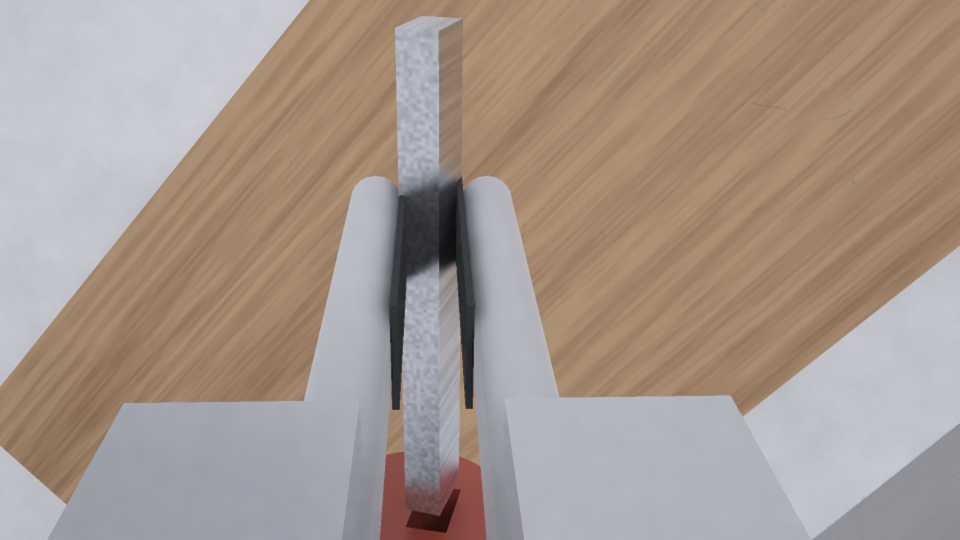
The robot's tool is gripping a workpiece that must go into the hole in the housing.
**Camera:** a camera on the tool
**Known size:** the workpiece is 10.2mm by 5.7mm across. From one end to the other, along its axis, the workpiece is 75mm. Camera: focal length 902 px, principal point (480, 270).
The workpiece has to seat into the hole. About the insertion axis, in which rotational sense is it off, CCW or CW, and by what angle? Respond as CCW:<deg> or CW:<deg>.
CW:5

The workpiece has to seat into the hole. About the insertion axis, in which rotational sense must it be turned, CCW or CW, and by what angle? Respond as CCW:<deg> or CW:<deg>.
CCW:5

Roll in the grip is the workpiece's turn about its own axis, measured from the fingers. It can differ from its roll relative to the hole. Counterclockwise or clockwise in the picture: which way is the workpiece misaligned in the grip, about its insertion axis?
clockwise

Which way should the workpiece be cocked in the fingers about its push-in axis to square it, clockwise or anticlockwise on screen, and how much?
anticlockwise, 19°
